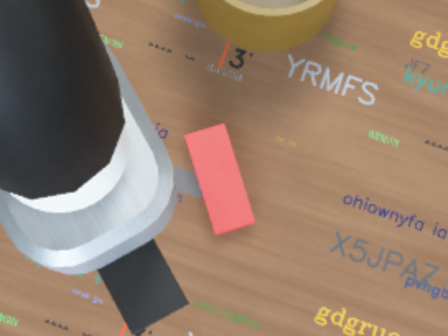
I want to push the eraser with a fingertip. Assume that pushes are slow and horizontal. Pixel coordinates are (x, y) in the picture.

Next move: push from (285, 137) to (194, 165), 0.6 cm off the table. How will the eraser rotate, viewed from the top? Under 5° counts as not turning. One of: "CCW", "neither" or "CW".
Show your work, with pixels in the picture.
In the picture, it goes mostly left.
The center of mass is at (219, 179).
The push's line passes above the center of mass.
Pushing left, above the center of mass, turns it counterclockwise.
Answer: CCW
